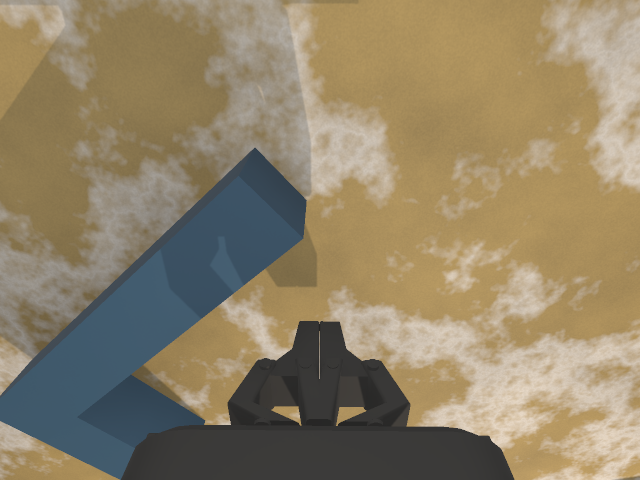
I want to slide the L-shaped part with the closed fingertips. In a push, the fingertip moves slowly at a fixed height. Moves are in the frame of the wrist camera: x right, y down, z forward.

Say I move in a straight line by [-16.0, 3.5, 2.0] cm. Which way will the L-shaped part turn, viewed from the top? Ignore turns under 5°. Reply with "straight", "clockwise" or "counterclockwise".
clockwise

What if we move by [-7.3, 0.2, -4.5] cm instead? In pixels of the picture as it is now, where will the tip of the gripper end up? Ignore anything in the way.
[99, 377]
